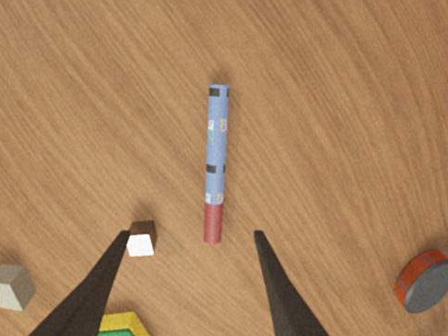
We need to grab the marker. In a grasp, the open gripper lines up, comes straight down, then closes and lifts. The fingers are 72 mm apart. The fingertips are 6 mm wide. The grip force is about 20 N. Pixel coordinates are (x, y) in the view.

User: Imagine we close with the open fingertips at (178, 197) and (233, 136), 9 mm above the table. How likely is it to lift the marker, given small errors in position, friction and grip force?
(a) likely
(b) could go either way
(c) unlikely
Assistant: b
